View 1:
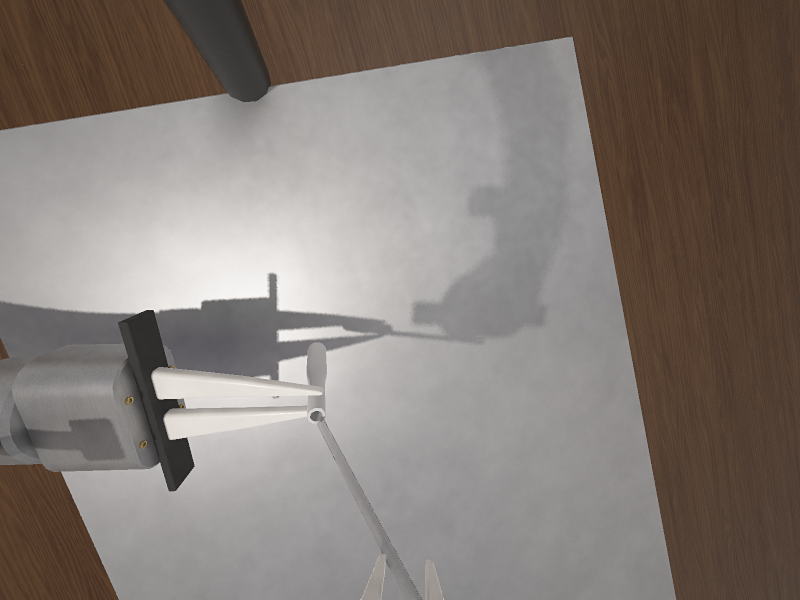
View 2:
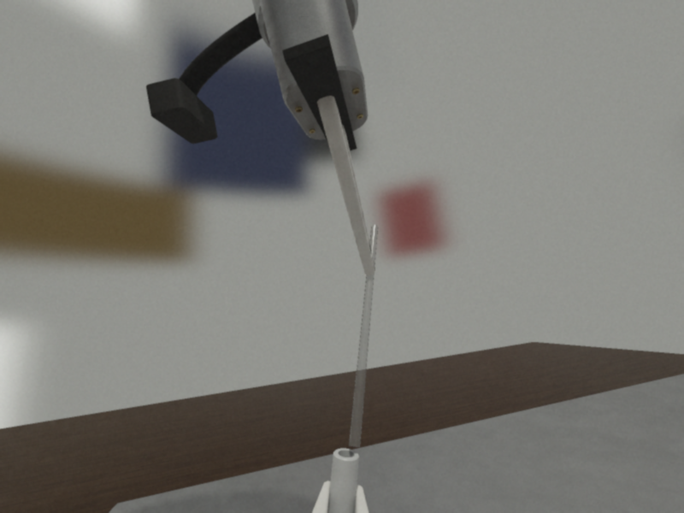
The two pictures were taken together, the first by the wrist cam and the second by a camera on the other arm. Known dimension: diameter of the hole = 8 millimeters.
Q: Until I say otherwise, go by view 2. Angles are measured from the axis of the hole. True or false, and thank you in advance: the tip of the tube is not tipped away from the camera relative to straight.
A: True
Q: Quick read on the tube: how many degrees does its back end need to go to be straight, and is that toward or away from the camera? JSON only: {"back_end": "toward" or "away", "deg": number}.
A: {"back_end": "toward", "deg": 17}
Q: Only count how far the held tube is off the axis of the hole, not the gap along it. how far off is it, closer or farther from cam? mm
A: farther, 2.6 mm
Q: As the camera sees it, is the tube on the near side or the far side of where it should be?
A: the far side
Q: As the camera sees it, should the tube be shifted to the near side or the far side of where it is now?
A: the near side
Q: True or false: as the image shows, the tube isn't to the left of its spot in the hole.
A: True
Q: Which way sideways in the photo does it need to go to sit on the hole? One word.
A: left
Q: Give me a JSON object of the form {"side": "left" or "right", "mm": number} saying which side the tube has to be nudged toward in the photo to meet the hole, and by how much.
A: {"side": "left", "mm": 3.6}
